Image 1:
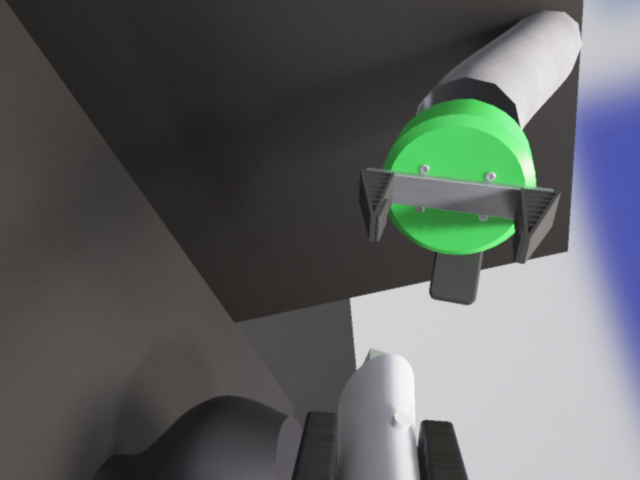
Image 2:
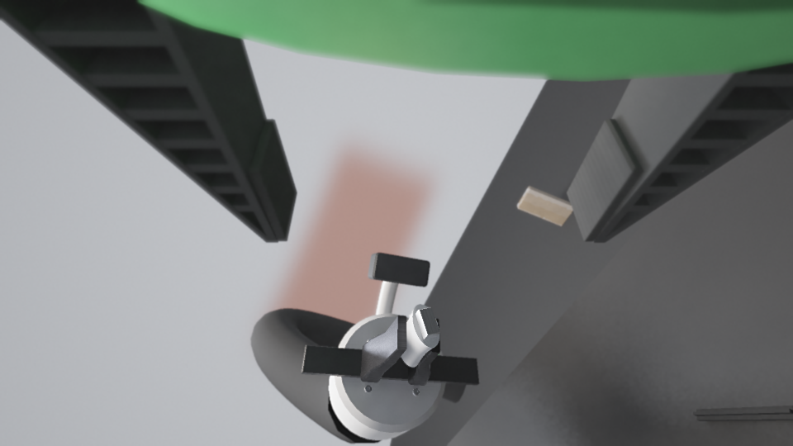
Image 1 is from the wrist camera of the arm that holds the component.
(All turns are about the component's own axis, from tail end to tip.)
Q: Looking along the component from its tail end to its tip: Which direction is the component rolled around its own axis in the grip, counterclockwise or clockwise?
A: Clockwise

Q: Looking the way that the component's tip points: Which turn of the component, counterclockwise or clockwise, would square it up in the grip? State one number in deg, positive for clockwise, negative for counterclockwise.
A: -17.4
